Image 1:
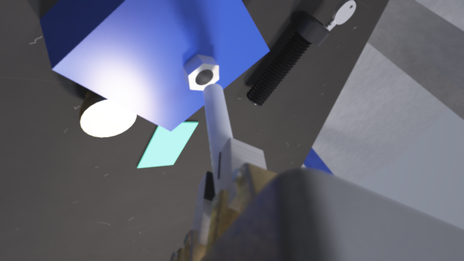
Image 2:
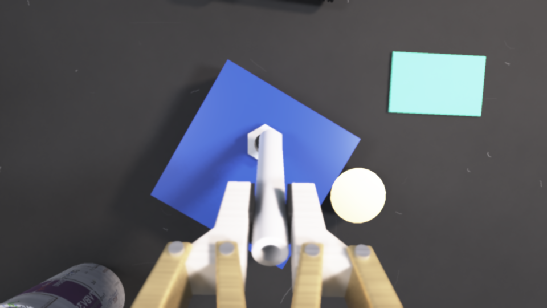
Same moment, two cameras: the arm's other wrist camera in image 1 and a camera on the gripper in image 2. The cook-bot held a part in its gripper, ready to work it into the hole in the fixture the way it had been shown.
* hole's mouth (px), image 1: (204, 77)
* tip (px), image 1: (213, 91)
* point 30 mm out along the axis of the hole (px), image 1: (226, 111)
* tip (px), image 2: (270, 139)
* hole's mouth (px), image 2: (264, 144)
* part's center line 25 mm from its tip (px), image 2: (270, 161)
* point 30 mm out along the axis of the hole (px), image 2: (264, 146)
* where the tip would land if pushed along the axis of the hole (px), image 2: (270, 138)
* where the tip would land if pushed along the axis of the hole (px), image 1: (206, 81)
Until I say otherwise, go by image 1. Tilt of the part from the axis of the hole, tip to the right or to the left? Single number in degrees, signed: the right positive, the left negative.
14
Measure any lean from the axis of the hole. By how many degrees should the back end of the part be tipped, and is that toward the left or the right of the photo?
14°, toward the right.
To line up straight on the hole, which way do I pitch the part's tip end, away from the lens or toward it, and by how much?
Toward the lens, 18°
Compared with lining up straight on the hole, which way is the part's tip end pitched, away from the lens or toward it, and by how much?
Away from the lens, 18°
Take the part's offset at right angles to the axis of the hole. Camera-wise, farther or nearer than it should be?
Farther
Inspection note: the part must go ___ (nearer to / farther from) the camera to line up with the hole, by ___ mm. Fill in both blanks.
Nearer to, 4.2 mm
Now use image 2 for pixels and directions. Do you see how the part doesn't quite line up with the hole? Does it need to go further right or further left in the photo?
It needs to go further left.
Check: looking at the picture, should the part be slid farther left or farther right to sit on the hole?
Farther left
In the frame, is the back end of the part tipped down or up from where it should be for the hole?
down
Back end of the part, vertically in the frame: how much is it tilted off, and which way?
23°, down
